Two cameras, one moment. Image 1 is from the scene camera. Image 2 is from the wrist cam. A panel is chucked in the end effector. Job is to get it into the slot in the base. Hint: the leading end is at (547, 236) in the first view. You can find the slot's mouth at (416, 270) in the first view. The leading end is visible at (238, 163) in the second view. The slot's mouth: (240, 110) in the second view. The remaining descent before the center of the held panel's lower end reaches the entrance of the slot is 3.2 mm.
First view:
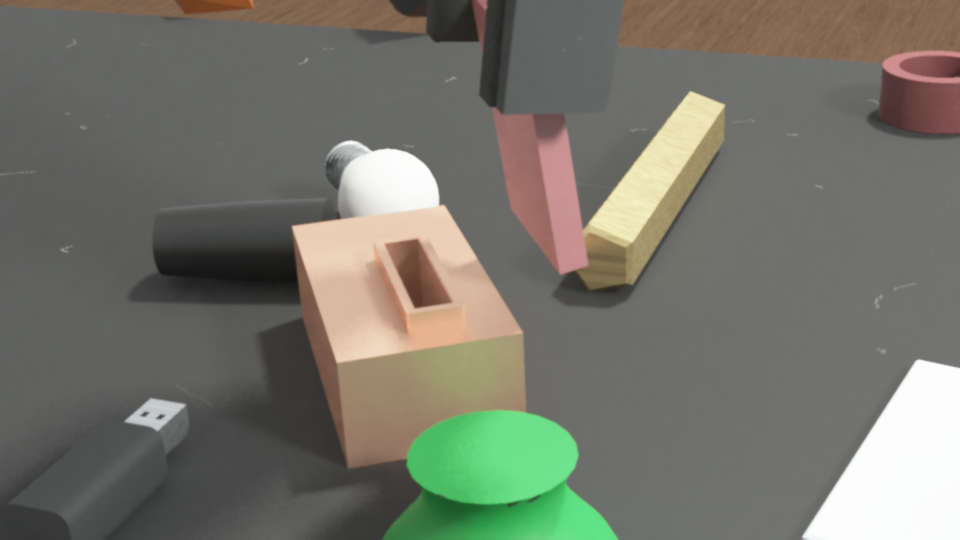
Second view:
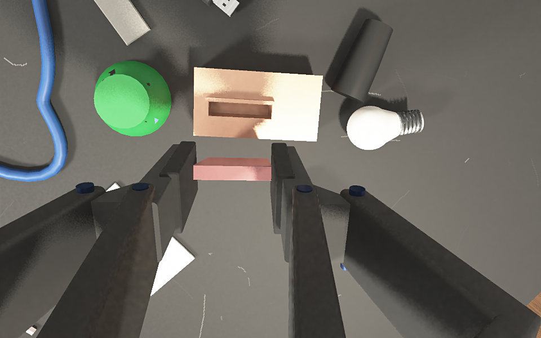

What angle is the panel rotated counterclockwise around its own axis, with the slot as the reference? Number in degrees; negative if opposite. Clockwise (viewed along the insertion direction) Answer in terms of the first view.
2
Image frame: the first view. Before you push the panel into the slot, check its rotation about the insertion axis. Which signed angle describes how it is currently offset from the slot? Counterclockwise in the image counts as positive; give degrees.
+2°
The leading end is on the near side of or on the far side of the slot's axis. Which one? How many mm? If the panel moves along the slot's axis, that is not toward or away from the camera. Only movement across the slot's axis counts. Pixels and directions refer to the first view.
6 mm to the far side
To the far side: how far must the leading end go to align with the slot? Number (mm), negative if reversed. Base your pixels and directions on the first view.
-6
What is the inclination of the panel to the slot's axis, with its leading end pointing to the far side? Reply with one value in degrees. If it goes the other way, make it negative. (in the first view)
5
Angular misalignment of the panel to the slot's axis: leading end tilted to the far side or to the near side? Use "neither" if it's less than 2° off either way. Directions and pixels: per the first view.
far side
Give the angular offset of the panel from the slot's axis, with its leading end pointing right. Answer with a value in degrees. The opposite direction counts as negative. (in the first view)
7
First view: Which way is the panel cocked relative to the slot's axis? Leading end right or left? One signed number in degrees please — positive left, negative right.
-7
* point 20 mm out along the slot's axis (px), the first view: (409, 176)
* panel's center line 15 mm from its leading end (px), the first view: (536, 170)
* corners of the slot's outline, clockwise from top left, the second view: (208, 101), (271, 105), (271, 119), (208, 115)
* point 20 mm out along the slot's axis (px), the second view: (241, 114)
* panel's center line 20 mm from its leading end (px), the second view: (236, 166)
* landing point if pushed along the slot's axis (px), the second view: (238, 161)
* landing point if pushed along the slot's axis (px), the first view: (548, 251)
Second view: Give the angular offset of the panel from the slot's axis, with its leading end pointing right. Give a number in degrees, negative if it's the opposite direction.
3
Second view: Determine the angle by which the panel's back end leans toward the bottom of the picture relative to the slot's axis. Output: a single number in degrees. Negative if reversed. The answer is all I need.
-9
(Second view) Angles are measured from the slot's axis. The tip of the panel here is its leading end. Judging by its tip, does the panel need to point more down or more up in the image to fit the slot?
up
